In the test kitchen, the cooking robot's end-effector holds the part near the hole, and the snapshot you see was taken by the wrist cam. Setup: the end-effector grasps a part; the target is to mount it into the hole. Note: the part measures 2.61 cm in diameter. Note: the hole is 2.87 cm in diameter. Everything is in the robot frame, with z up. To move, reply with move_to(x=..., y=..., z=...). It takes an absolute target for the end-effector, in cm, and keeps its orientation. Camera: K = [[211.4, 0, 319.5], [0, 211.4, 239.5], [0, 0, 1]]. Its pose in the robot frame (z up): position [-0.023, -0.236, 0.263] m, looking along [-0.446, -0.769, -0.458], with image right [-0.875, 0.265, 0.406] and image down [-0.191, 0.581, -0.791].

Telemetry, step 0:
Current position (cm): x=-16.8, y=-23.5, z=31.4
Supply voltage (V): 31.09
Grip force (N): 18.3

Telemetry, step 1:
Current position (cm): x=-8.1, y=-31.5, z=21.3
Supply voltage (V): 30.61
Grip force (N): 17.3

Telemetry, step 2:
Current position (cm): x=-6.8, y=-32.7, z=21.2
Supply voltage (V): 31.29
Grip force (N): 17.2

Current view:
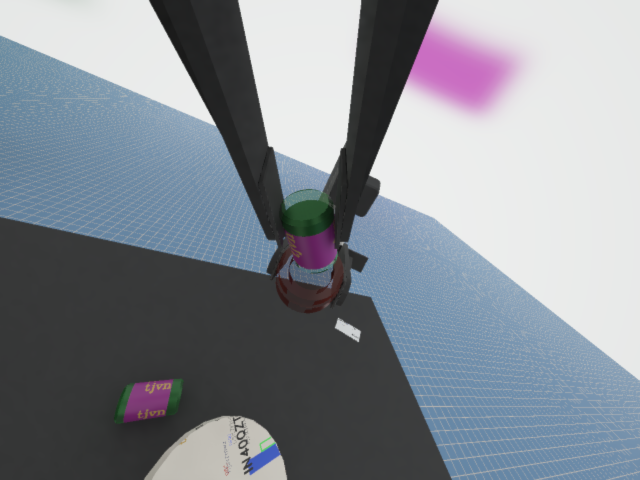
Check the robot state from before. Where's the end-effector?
x=-6.8, y=-32.7, z=21.2

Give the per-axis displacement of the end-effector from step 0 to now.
x=10.0, y=-9.2, z=-10.2
